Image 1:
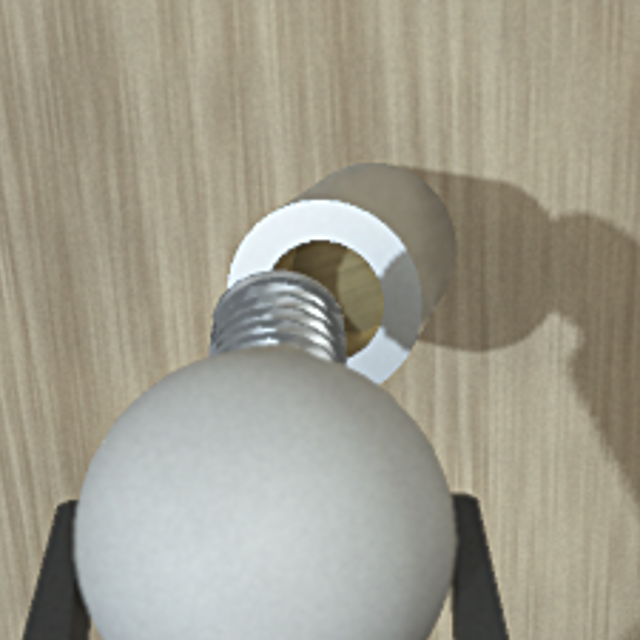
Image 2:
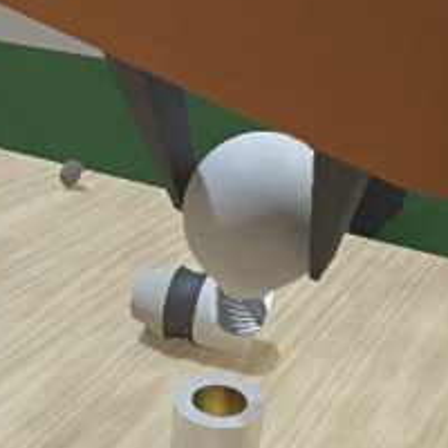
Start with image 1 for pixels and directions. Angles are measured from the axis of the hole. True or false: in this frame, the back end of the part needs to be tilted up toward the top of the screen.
True
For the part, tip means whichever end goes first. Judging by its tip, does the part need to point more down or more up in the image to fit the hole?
down
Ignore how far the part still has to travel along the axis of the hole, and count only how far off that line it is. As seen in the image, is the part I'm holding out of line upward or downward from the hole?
upward
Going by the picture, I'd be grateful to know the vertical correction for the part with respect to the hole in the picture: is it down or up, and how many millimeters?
Down, 4.0 mm
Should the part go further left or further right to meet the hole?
left
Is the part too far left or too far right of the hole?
right
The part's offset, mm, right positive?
1.0 mm
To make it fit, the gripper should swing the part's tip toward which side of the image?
Right
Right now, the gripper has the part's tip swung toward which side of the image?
Left
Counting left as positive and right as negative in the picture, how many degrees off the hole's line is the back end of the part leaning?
-12°
